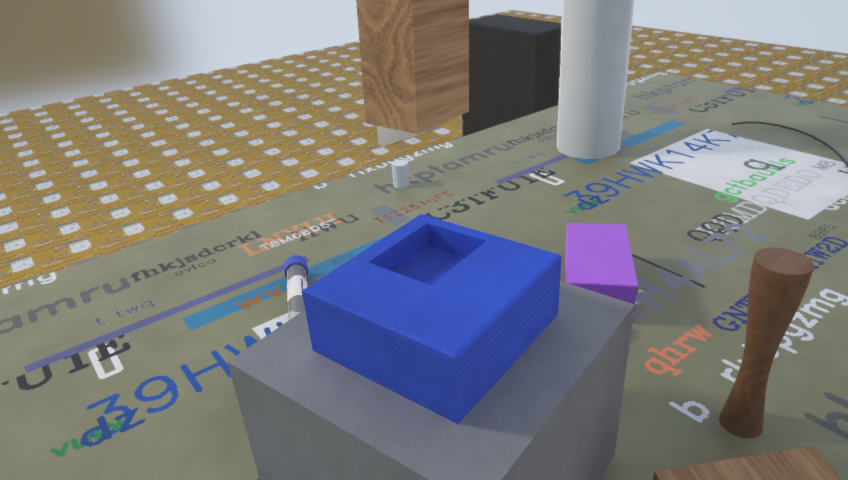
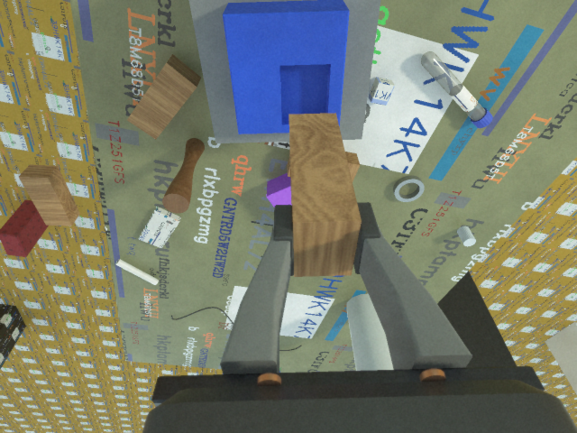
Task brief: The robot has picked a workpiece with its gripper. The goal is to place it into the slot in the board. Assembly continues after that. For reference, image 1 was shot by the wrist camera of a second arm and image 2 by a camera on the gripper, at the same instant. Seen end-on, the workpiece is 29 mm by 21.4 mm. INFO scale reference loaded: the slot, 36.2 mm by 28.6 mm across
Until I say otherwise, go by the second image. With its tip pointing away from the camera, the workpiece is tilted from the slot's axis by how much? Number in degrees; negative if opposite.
-2.2

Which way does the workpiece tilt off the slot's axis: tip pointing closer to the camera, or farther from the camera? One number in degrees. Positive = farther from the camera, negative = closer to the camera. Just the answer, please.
-2.2

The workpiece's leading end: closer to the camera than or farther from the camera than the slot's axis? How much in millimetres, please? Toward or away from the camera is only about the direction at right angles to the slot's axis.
Closer, 0.2 mm
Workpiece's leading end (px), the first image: [418, 117]
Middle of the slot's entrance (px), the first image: [428, 251]
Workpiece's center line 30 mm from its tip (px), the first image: [414, 23]
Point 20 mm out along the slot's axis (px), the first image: [425, 203]
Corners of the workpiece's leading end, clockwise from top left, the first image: [365, 123], [419, 103], [469, 111], [417, 134]
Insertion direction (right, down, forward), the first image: [0.06, 0.87, 0.49]
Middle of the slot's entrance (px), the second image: [304, 96]
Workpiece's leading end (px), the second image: [311, 141]
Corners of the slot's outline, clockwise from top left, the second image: [279, 65], [330, 64], [327, 123], [281, 124]
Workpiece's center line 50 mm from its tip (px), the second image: [320, 213]
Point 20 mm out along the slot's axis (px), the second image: [306, 111]
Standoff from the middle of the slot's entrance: 52.0 mm
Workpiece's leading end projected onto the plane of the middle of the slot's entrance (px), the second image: [305, 95]
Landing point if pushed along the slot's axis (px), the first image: [426, 251]

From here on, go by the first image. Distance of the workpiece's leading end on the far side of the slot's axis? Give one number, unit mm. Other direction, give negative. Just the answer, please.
0.1

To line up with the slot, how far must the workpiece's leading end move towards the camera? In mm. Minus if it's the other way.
0.1
